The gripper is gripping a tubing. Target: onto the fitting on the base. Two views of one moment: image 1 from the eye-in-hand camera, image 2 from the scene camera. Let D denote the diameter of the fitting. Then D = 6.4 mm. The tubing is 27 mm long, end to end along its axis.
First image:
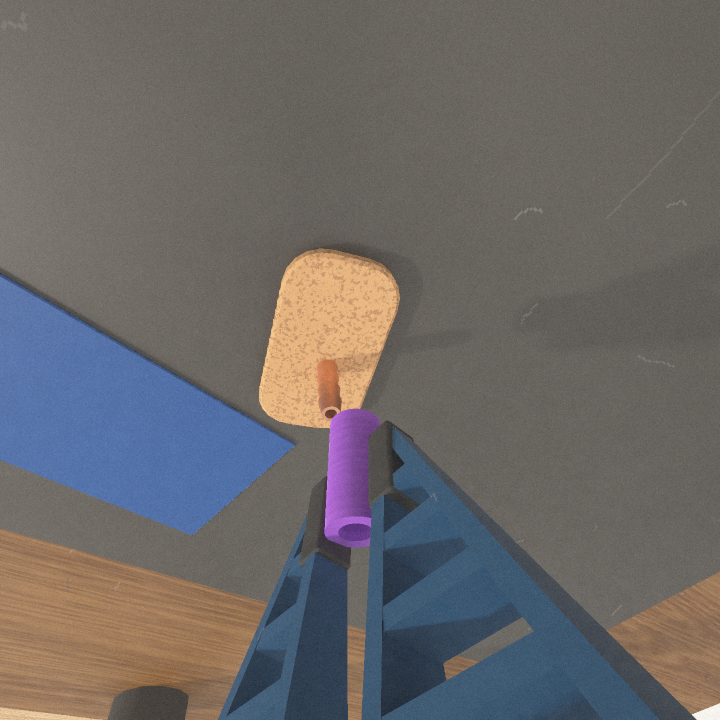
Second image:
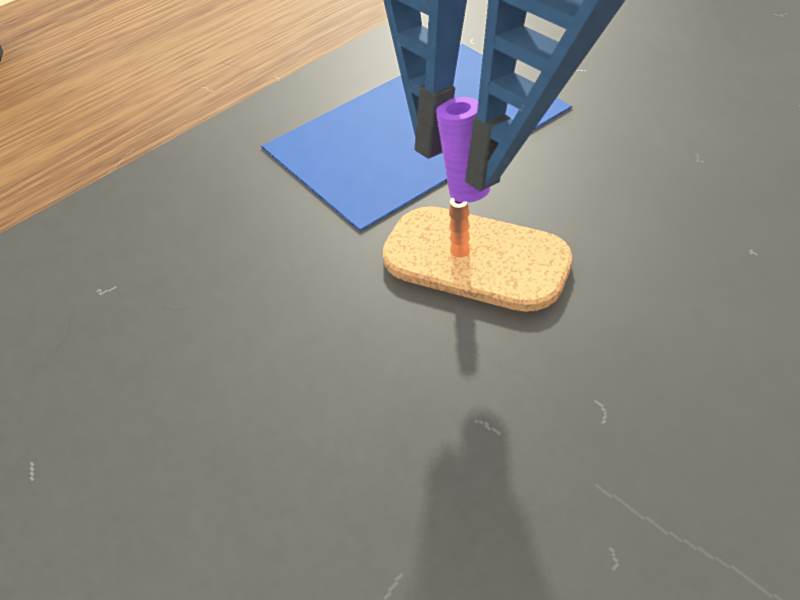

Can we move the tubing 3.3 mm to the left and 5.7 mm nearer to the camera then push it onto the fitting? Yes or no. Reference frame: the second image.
No. That move goes the wrong way. Tilt the tubing's tail end 6° to the right and 6° nearer to the camera, pivoting on its leading end. Shift the tubing 3.3 mm to the left and 5.7 mm further from the camera. Then guide it straight on.
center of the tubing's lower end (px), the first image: [355, 424]
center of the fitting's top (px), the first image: [330, 414]
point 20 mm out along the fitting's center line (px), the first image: [336, 474]
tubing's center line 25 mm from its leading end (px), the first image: [355, 523]
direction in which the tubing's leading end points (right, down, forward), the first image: [-0.01, -0.65, 0.76]
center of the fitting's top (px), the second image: [458, 201]
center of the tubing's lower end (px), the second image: [469, 191]
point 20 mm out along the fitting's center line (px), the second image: [457, 147]
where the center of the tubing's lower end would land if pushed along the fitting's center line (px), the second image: [470, 213]
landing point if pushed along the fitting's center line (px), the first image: [351, 401]
